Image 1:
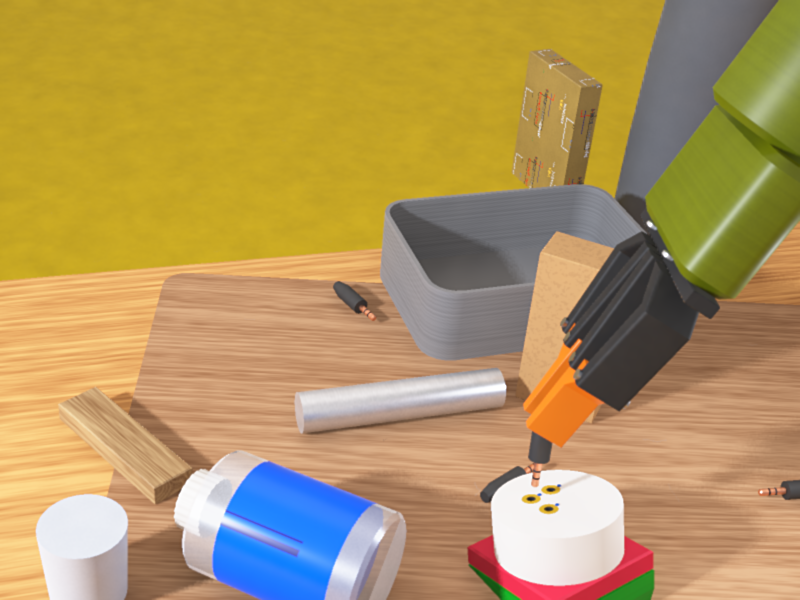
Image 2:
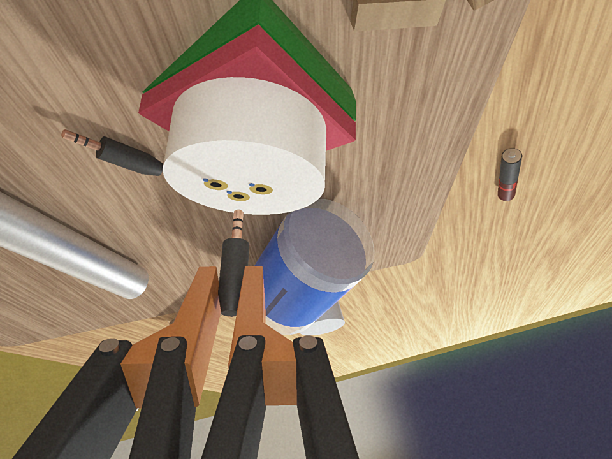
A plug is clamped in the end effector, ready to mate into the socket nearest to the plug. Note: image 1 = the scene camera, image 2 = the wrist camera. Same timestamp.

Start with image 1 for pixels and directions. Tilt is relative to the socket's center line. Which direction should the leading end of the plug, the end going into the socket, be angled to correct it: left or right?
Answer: right
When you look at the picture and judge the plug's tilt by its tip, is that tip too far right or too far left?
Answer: The tip is too far left.
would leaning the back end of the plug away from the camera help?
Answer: yes
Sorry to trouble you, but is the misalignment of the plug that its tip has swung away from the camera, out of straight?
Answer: Yes
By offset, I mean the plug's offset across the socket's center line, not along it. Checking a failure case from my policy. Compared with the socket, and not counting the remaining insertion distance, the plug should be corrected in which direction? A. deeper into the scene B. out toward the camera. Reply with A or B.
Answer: A
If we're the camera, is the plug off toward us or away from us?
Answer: toward us
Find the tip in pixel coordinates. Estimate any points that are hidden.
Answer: [534, 486]
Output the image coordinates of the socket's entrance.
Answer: [531, 498]
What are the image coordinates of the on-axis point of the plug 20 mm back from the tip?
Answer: [540, 446]
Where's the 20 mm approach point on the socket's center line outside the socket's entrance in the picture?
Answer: [528, 458]
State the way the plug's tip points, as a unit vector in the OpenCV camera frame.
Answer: [-0.08, 0.91, 0.40]
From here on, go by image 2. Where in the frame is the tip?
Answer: [238, 211]
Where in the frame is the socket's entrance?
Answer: [238, 196]
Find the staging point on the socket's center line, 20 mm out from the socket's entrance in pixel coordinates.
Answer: [233, 246]
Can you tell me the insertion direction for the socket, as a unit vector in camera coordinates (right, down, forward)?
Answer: [0.03, -0.94, 0.34]
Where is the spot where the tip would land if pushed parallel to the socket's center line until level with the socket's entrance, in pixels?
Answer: [240, 194]
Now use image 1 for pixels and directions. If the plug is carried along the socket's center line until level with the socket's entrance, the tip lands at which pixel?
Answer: [535, 499]
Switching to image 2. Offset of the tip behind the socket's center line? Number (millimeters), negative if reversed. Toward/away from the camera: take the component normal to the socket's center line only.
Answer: -1.9
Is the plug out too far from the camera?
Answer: No
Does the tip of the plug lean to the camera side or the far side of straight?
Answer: It leans to the far side, by 10°.
